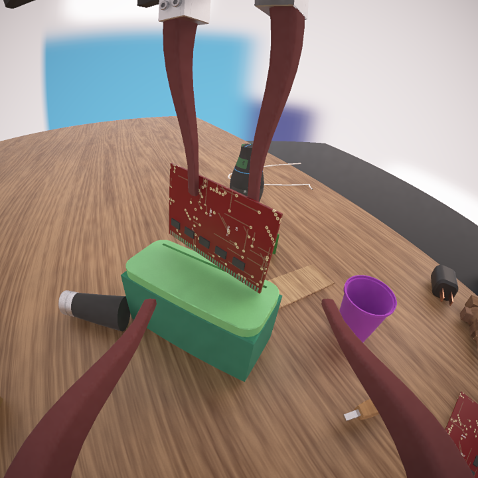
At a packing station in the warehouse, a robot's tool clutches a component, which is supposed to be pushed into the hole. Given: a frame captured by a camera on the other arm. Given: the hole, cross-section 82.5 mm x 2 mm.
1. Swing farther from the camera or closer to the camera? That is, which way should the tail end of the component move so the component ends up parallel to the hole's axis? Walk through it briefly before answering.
Leading end at (209, 260)
50 mm back along its center line: (217, 191)
If it were straight, that would be at (212, 189)
The difference has a component of 1.2 px closer to the camera
At about 0.7 px/mm, that's 1.2 / 0.7 = 1.7 mm
Its tail end leans asin(1.7 / 50) = 2° that way, so its leading end points farther from the camera
=> farther

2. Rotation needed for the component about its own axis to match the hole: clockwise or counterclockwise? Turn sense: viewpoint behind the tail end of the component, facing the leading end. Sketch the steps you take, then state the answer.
Across its leading end, its midline runs from (171, 234) to (257, 291)
Matched to the hole, that would run from (164, 238) to (263, 285)
So it's rolled about 11° clockwise
=> counterclockwise

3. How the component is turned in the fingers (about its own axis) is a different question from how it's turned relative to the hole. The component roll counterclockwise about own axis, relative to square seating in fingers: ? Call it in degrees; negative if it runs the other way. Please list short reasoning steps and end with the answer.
Across its leading end, its midline runs from (171, 234) to (257, 291)
Square in the fingers, that would run from (164, 238) to (263, 285)
So it's rolled about 11° clockwise
=> -11

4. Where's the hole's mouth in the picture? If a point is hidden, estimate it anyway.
(209, 264)

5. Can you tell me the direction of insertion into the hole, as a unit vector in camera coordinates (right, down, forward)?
[-0.09, 0.83, 0.55]

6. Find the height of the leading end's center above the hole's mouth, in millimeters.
3.2

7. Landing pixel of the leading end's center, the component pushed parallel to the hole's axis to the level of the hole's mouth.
(209, 264)
